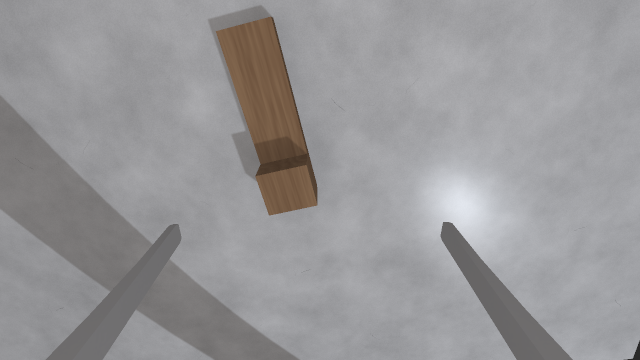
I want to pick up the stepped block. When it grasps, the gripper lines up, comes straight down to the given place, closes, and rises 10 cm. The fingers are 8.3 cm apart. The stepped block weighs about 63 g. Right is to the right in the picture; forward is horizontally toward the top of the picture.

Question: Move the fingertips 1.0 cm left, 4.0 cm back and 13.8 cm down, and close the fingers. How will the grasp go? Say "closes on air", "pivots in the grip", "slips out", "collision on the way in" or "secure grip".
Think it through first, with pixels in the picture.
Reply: Open fingertips: (248, 174) and (354, 173)
Their height above the table: 3.1 cm
Way in: clear.
The fingers overlap it by 0.7 cm from their tips.
Width at the pads: 4.3 cm
Once gripped, the pads press on it about 10° from head-on.
Weight: about 63 g
Center of mass: (278, 141), 2.1 cm horizontally from the middle of where it's gripped
The pads can hold that.
Answer: secure grip
